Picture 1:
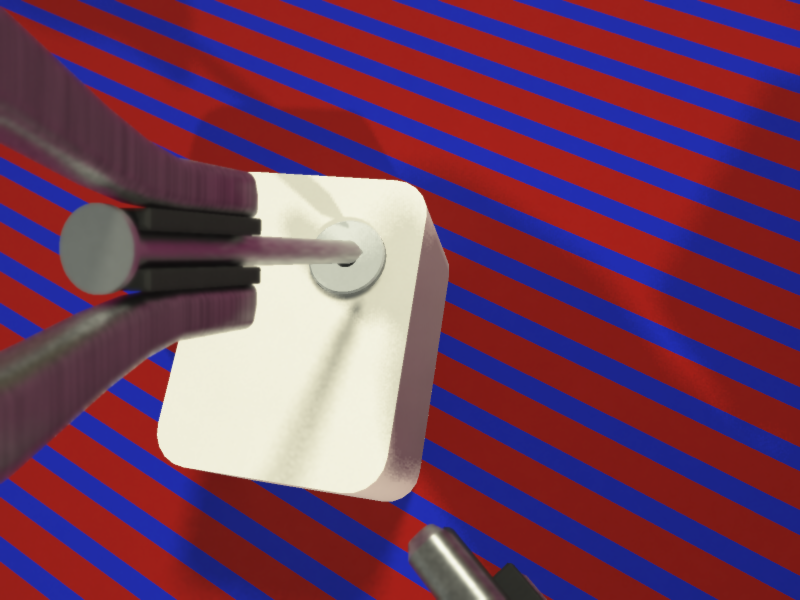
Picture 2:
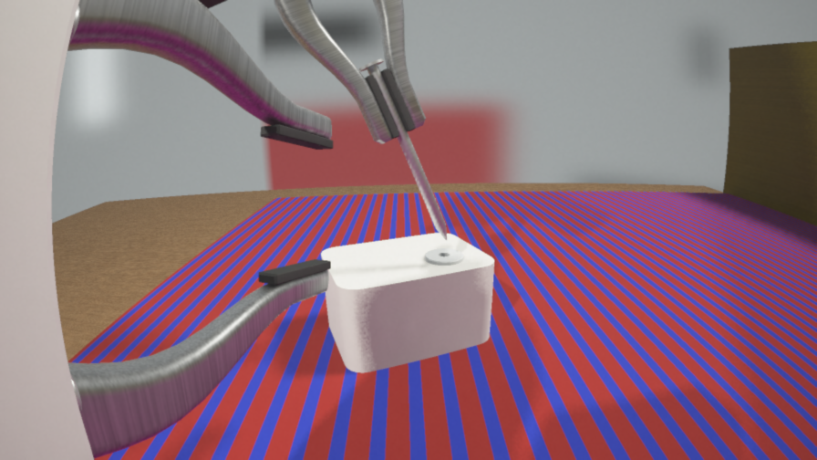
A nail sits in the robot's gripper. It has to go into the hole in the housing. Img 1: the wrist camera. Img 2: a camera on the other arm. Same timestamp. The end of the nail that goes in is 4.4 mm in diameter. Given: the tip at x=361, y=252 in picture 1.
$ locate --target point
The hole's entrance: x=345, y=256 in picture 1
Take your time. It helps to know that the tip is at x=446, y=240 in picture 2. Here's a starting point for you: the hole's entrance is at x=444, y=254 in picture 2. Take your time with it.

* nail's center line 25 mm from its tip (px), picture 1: x=307, y=251
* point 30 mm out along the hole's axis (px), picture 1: x=301, y=196
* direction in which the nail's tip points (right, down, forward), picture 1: [0.32, -0.06, 0.95]
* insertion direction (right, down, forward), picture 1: [0.19, 0.30, 0.93]
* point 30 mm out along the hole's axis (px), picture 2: x=444, y=185
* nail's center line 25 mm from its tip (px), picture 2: x=423, y=184
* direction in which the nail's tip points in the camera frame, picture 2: [0.39, 0.87, 0.31]
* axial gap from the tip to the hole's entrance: 9 mm
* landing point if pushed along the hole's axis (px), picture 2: x=446, y=259
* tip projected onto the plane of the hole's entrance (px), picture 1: x=371, y=266
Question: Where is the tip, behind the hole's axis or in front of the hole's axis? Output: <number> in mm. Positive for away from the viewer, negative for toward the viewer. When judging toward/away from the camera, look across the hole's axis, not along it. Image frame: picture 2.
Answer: -6
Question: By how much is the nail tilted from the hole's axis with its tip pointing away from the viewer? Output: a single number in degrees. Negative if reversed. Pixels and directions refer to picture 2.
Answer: +5.1
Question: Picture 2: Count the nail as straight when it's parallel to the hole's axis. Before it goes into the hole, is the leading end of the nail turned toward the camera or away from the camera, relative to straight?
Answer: away
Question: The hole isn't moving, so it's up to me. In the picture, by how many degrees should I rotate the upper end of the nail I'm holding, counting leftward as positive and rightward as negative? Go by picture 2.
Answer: -21.2°
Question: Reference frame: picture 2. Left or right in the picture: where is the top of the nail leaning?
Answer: Left
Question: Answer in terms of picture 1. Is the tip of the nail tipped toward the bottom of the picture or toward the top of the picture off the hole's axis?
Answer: up
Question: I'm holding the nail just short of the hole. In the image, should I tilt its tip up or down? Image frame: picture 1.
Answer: Down
